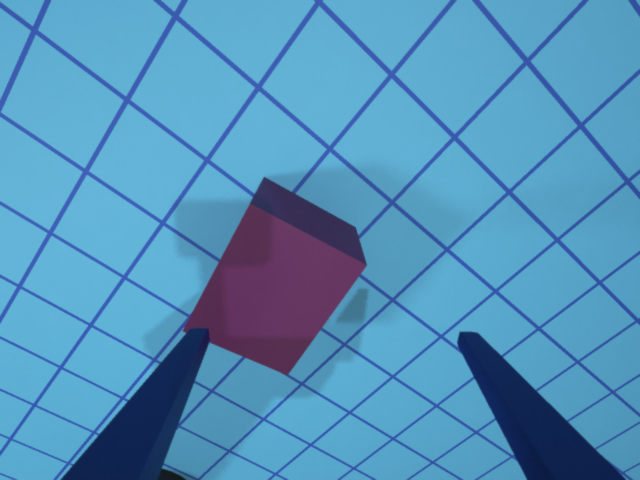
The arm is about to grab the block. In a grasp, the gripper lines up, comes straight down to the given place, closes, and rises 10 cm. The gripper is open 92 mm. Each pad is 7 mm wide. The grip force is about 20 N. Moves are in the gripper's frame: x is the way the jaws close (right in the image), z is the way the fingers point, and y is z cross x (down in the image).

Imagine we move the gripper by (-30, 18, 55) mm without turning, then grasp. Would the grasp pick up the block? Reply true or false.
true

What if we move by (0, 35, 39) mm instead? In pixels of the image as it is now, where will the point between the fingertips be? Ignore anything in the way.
(327, 340)

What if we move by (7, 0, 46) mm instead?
(343, 272)

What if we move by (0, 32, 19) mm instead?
(329, 365)
